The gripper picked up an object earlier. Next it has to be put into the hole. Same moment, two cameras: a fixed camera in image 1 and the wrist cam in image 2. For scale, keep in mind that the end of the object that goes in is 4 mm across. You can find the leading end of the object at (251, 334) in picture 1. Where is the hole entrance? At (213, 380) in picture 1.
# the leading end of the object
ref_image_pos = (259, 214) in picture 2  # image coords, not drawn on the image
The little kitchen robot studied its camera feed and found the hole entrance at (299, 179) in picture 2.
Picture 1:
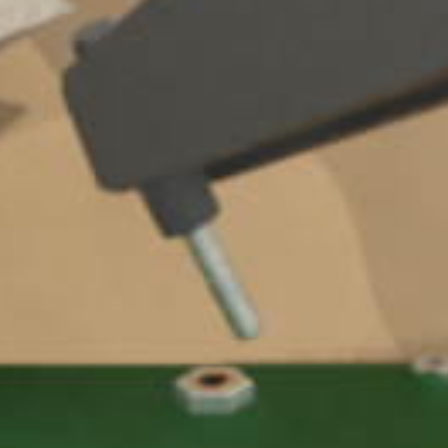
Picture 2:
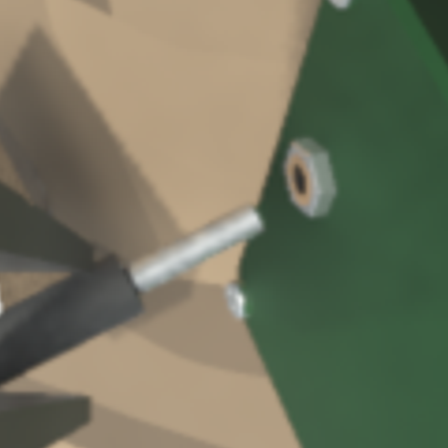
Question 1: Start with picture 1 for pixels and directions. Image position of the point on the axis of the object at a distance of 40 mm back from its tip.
(113, 73)
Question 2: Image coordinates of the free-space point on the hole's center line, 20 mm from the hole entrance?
(204, 242)
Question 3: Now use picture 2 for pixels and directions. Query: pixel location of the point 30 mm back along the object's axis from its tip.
(45, 325)
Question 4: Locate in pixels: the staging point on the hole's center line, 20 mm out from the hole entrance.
(158, 212)
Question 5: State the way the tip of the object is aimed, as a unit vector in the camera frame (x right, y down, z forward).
[0.88, -0.46, -0.09]
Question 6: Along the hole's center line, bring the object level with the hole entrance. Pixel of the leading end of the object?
(334, 196)
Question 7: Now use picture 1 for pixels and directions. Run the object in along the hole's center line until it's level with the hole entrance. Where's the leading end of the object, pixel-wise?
(255, 404)
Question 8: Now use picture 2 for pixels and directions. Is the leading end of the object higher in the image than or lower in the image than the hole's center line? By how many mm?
lower, 3.1 mm
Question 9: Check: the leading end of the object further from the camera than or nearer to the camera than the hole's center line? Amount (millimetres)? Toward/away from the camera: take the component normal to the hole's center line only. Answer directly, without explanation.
nearer, 9.4 mm
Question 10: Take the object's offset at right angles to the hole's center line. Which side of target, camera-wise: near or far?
Near.
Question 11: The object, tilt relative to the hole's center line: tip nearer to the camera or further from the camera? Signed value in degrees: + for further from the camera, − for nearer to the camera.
-17
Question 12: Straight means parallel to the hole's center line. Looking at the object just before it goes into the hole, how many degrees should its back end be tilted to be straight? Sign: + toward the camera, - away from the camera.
+17°
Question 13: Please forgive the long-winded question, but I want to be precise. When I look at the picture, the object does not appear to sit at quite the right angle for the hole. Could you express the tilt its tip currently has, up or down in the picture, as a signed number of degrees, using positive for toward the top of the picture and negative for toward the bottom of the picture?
+14°
